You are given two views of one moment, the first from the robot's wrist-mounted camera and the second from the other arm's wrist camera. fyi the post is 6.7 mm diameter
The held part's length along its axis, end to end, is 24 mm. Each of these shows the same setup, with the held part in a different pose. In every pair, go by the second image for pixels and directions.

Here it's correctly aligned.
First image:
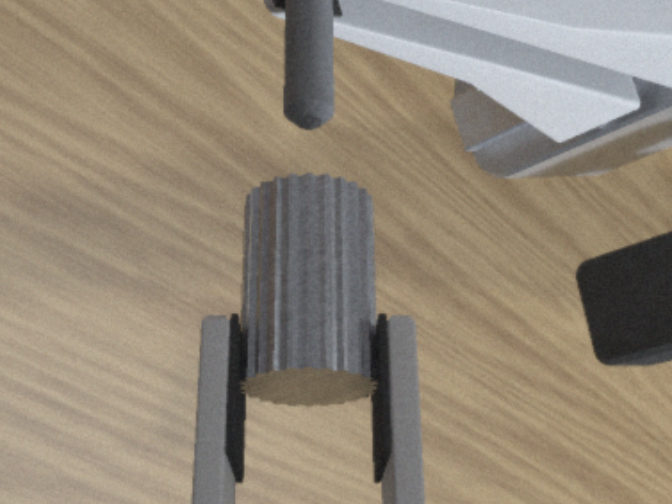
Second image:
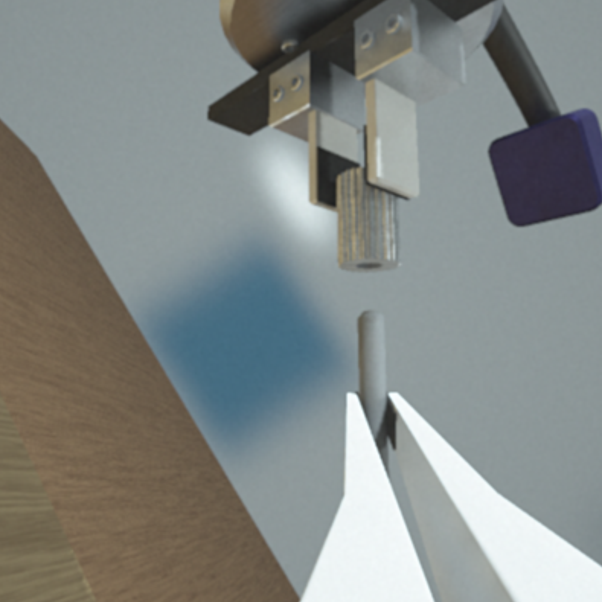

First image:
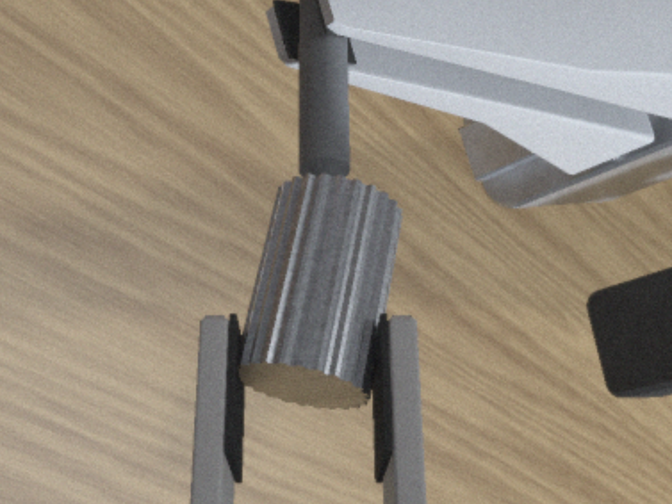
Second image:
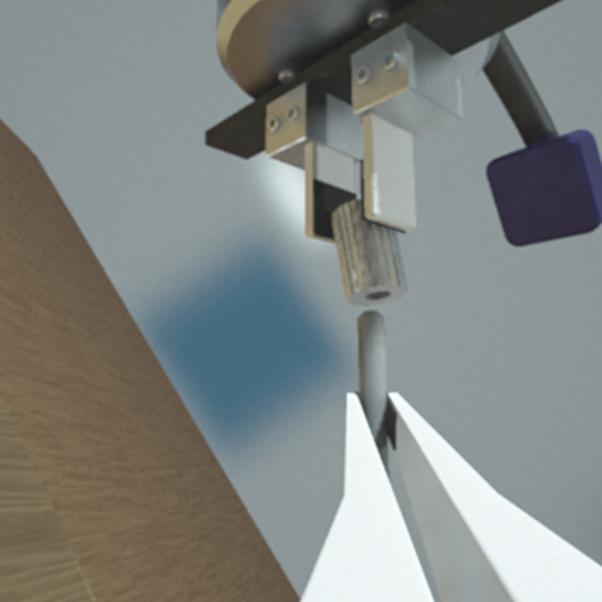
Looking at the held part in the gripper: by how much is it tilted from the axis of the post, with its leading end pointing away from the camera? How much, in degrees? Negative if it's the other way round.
-7.5
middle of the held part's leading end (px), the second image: (377, 295)
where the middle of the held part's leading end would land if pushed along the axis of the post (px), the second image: (377, 310)
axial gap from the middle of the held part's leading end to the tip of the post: 3.8 mm

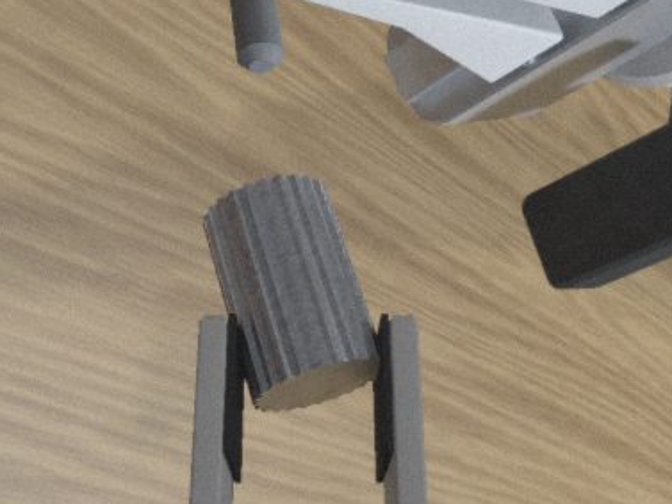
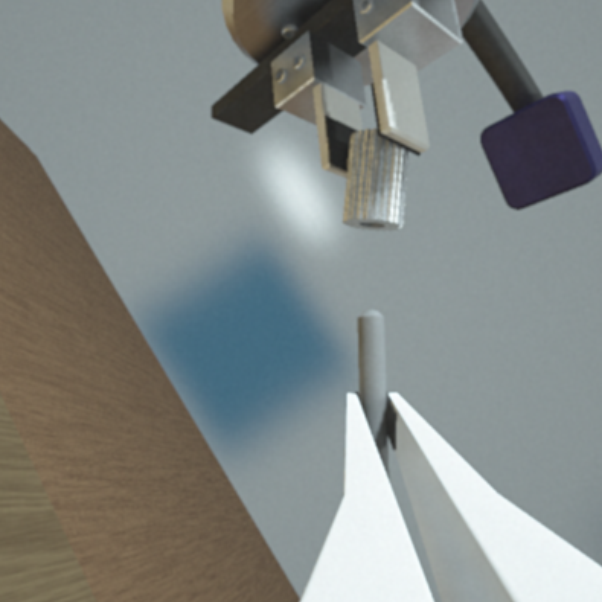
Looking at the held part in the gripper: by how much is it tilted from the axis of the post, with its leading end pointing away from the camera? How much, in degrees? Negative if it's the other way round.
6.1
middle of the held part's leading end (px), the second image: (372, 224)
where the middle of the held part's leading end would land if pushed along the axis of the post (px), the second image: (374, 313)
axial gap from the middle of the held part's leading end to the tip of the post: 24.3 mm

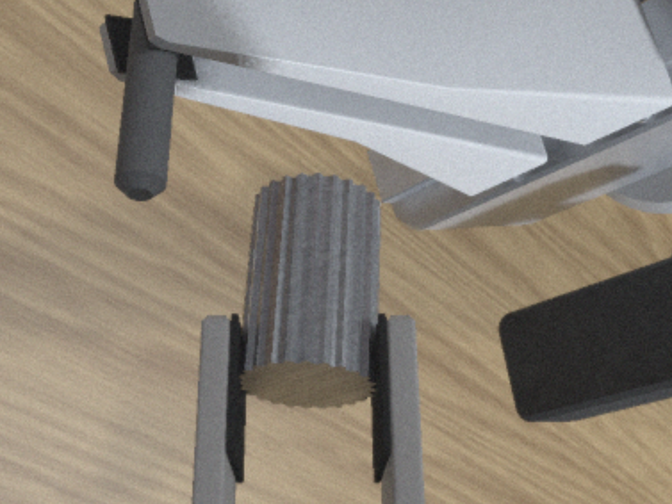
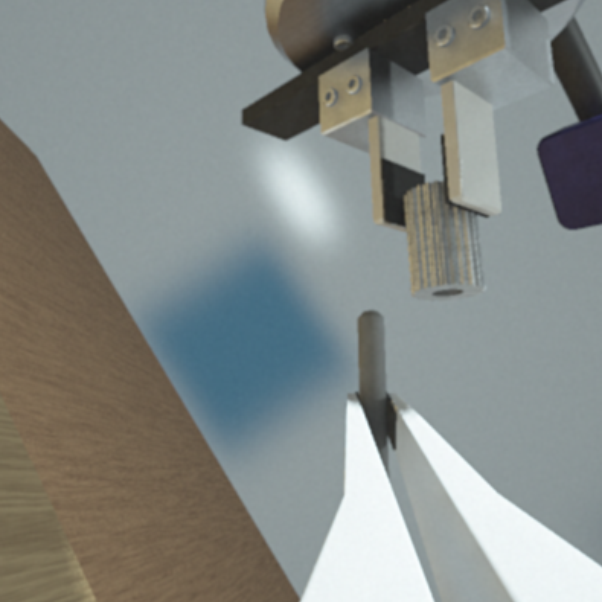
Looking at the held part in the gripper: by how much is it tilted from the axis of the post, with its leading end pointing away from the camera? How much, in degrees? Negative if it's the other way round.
-3.0
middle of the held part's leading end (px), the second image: (447, 292)
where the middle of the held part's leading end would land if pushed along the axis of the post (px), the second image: (448, 300)
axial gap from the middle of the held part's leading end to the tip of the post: 1.6 mm

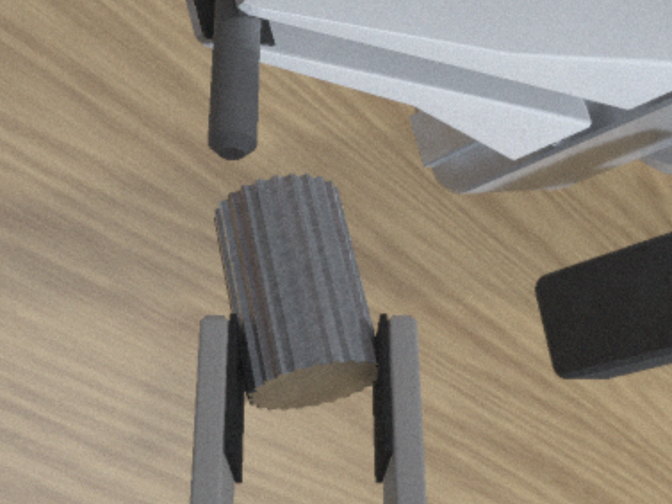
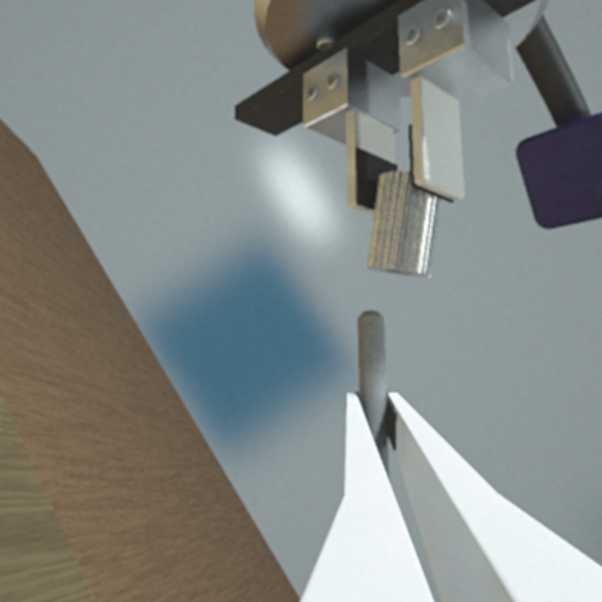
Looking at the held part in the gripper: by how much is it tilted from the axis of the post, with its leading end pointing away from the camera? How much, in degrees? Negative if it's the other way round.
6.8
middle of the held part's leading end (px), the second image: (398, 271)
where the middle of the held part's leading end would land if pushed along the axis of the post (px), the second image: (399, 310)
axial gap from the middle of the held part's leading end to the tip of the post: 9.8 mm
